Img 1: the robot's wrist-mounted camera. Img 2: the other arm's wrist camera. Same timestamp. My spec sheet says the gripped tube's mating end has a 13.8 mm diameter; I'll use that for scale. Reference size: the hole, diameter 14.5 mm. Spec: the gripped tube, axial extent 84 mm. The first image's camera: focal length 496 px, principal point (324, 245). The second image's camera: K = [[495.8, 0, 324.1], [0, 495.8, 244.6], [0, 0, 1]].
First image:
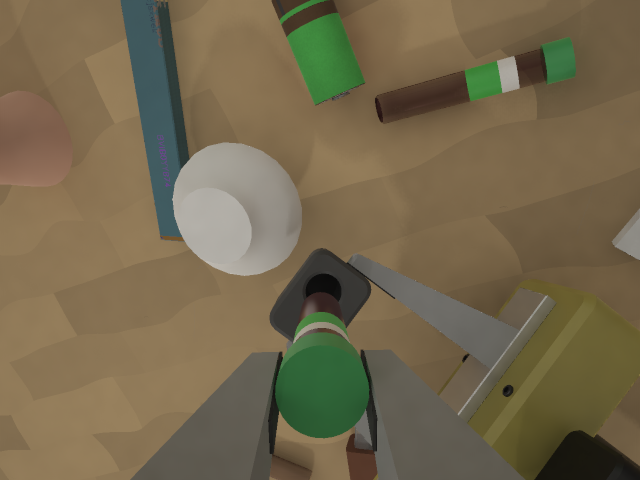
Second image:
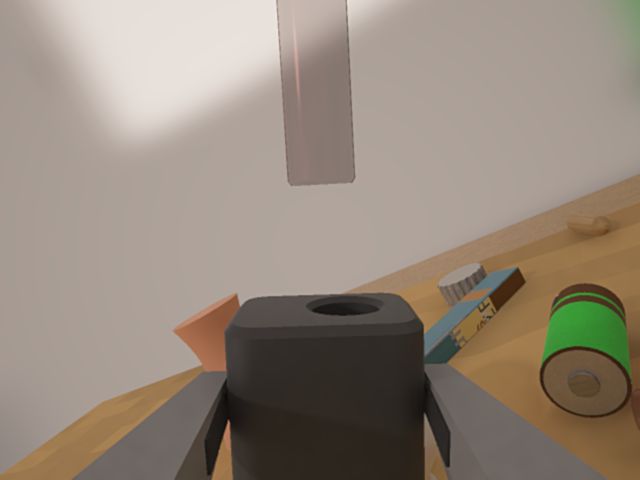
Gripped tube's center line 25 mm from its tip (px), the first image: (321, 326)
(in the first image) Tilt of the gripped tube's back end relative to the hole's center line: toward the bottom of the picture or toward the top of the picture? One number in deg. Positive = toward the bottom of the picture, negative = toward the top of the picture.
1
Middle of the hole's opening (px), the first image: (323, 291)
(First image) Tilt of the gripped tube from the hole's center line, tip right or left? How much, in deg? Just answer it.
1 degree right
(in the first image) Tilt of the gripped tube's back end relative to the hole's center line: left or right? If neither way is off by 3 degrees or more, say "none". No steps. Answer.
none
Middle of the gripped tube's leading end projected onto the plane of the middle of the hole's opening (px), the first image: (319, 302)
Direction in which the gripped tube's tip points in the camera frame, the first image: [-0.01, -0.03, 1.00]
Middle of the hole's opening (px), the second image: (345, 305)
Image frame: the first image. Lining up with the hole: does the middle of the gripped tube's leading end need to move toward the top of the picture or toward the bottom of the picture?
Up
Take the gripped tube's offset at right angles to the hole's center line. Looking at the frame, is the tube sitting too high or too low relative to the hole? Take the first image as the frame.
Too low
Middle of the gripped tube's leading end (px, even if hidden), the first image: (320, 311)
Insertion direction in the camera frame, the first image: [-0.03, -0.02, 1.00]
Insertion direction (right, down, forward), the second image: [0.03, 0.99, 0.13]
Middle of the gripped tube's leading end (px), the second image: (321, 184)
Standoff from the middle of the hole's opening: 25 mm
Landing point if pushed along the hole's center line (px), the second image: (325, 306)
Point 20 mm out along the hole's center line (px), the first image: (325, 298)
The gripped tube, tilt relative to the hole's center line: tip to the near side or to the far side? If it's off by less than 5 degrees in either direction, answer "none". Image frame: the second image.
none
